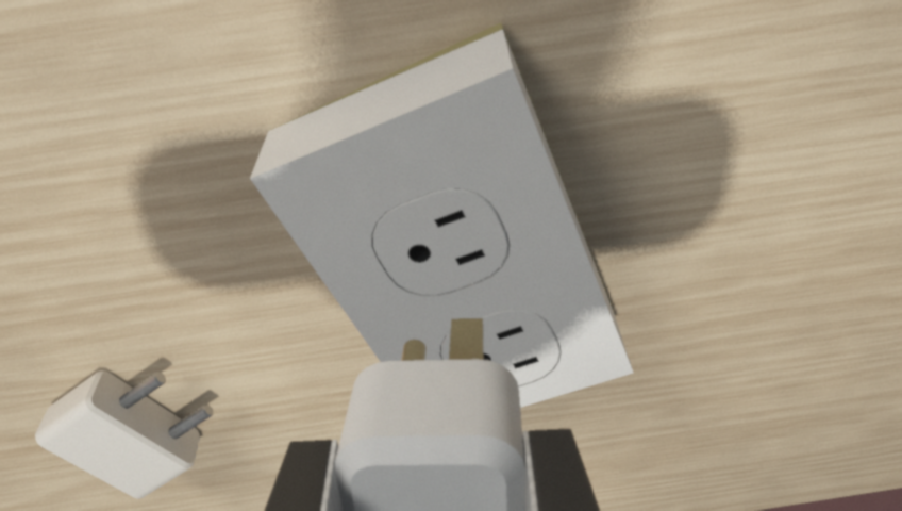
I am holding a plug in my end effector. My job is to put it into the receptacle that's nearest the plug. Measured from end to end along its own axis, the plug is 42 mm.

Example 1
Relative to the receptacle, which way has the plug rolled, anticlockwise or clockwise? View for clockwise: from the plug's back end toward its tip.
Clockwise
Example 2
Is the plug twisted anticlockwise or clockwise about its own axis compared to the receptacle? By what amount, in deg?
20 deg clockwise
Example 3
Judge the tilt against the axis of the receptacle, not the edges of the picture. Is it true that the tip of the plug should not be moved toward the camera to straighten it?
No
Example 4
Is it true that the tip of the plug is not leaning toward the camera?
Yes
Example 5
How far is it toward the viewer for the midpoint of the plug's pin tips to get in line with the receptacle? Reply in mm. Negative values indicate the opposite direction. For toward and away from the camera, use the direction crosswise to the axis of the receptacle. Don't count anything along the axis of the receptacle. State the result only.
-0.2
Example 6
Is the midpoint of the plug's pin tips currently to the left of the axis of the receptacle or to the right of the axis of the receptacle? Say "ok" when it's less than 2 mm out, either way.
ok
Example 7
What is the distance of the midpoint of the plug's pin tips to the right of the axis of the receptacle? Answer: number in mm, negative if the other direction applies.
-0.1
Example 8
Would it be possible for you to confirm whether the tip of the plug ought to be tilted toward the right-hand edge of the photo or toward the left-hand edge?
It ought to be tilted toward the left-hand edge.
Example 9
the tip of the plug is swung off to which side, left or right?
right
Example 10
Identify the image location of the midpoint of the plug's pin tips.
x=443, y=346
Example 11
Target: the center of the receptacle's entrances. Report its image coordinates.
x=441, y=245
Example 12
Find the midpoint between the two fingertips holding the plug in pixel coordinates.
x=433, y=467
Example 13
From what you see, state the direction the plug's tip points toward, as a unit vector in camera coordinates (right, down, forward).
[0.04, -0.50, 0.87]
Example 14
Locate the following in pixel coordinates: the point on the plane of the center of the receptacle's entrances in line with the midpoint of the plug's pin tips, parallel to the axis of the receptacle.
x=440, y=244
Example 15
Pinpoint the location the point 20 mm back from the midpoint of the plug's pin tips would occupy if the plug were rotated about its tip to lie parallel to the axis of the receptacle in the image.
x=445, y=423
